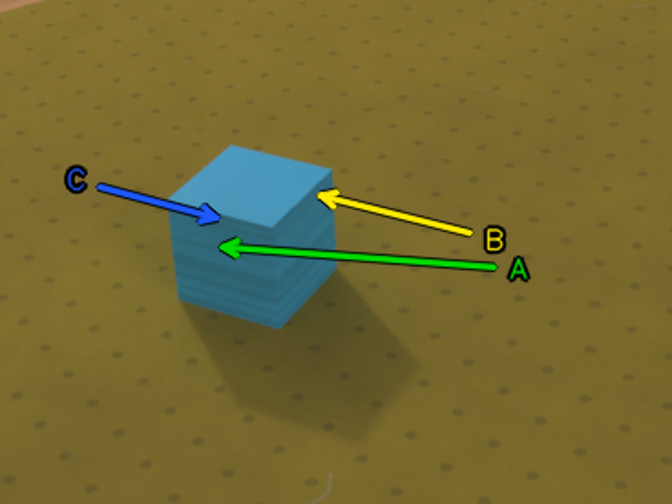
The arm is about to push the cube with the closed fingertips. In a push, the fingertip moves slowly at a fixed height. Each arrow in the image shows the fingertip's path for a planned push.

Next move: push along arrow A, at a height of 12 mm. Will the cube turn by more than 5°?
Yes
